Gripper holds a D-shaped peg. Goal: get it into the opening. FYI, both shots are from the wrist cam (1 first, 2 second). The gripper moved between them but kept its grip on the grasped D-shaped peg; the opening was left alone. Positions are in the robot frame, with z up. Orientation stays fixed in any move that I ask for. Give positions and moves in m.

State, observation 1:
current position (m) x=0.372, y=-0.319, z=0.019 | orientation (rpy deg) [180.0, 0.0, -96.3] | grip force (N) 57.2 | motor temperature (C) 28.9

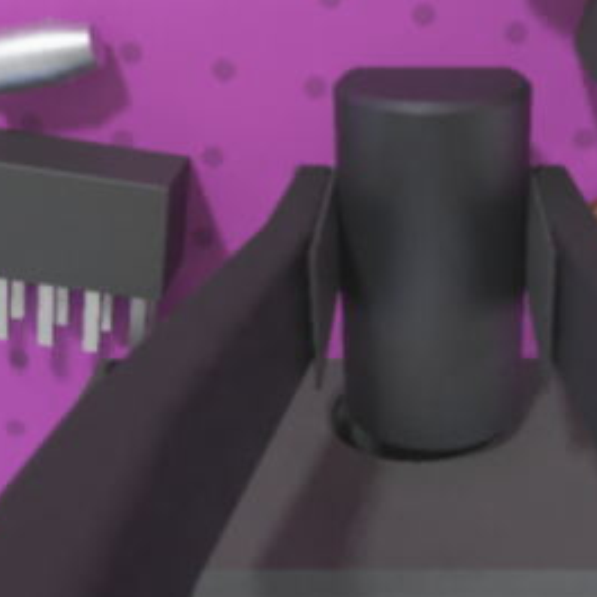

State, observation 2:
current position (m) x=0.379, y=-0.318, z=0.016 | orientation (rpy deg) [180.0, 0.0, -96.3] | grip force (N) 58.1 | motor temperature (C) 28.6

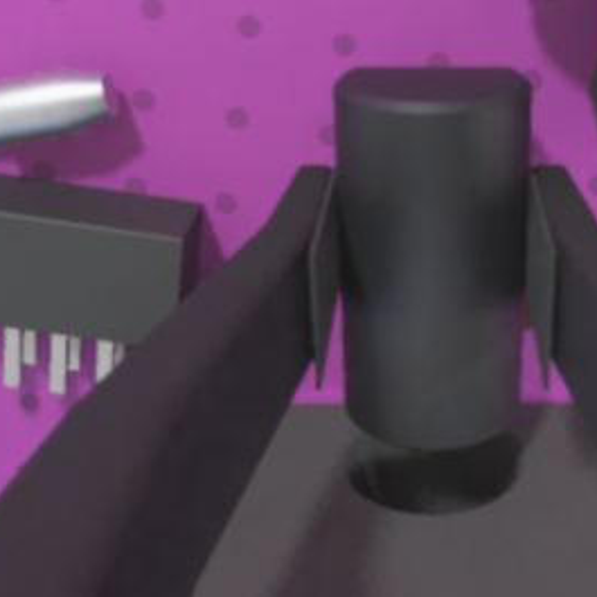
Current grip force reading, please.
58.1 N
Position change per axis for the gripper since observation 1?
x=0.007, y=0.001, z=-0.003
